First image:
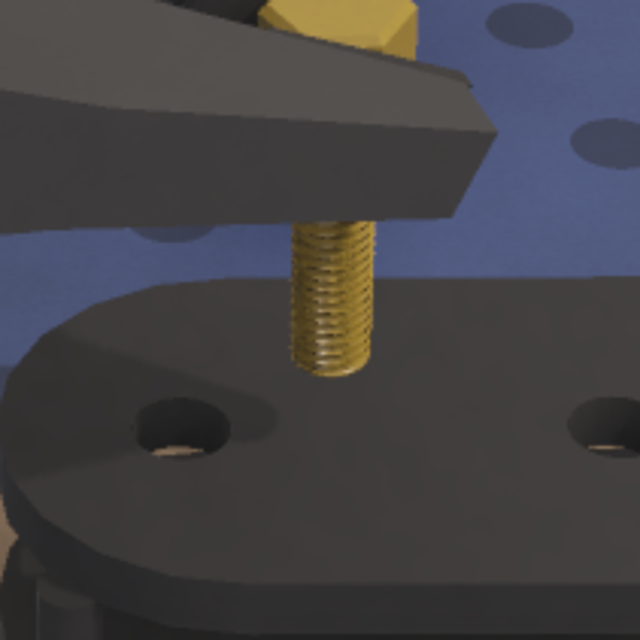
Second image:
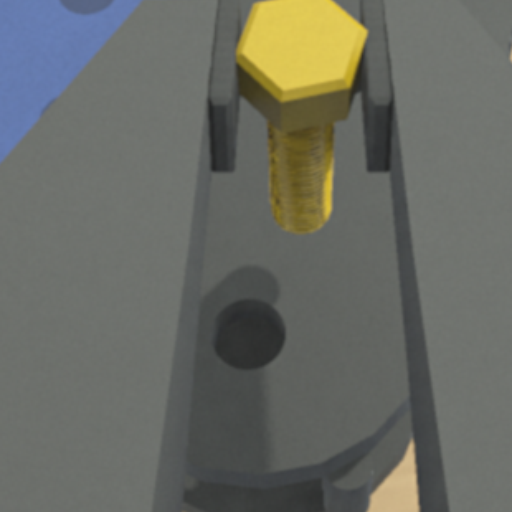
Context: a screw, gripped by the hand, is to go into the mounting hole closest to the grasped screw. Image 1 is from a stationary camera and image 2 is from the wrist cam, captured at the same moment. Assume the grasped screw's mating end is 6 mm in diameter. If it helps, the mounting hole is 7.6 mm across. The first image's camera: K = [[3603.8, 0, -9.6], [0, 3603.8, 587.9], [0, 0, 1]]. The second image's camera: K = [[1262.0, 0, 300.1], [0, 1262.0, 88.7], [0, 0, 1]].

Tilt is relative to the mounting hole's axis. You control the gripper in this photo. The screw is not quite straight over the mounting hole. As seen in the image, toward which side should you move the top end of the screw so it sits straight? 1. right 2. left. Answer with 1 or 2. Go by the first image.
1
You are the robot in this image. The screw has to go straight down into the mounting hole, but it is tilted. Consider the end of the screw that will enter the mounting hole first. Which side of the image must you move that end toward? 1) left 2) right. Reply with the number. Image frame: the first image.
1
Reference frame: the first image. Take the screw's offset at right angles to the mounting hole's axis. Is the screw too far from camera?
No
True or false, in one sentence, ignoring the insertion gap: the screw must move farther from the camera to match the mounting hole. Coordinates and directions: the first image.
True, it must move farther from the camera.
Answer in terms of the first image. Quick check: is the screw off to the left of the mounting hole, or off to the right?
It's off to the right.
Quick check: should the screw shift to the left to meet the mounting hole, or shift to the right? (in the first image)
It should shift to the left.
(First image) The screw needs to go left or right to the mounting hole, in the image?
Left
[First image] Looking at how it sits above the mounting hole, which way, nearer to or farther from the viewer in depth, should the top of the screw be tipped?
Away from the viewer
